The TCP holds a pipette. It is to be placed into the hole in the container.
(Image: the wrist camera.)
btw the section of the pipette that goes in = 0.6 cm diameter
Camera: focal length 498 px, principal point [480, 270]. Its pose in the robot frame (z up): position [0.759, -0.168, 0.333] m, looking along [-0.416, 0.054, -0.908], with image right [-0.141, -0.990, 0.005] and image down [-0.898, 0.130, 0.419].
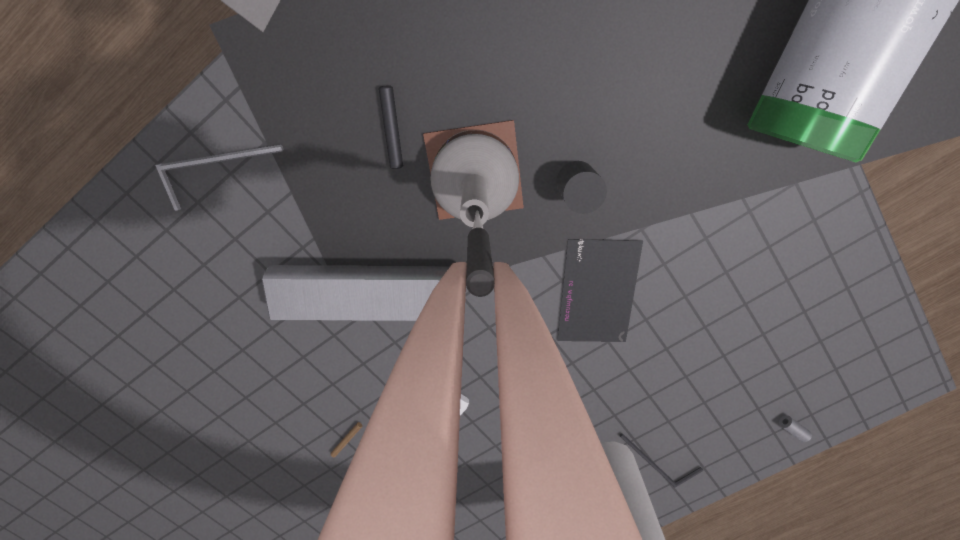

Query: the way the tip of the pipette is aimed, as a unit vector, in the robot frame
[-0.11, 0.02, -0.99]
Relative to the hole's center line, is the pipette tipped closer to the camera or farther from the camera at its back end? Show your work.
Tip at [477, 211]
50 mm back along its center line: [478, 236]
If it were straight, that would be at [477, 249]
The difference has a component of 12.2 px closer to the camera
At about 2.25 px/mm, that's 12.2 / 2.25 = 5.4 mm
Its back end leans asin(5.4 / 50) = 6° that way, so its tip points farther from the camera
Final answer: closer
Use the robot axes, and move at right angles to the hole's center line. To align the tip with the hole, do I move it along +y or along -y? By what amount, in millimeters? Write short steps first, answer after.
Move right ≈ -1.4 mm, along [-0.15, -0.99, 0.00]
Move farther from the camera ≈ 1.5 mm, along [-0.99, 0.15, 0.00]
y: -1.4 × -0.99 + 1.5 × 0.15 = 1.6 mm
Final answer: 1.6 mm +y
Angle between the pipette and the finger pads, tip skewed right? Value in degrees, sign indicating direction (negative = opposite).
-1
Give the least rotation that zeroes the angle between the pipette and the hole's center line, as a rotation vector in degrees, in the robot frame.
[-1, -6, 0]
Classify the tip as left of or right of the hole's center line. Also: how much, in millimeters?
1.4 mm right
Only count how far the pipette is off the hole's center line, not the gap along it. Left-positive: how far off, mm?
-1.4 mm
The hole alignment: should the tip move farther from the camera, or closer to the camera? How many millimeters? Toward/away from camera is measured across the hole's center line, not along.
1.5 mm farther
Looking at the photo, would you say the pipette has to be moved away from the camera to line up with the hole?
Yes
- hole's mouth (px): [474, 213]
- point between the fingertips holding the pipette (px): [480, 267]
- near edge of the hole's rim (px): [474, 204]
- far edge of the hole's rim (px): [474, 222]
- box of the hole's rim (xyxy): [465, 204, 483, 222]
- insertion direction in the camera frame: [-0.01, -0.42, 0.91]
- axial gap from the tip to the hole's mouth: 1.2 mm
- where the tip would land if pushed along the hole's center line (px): [477, 210]
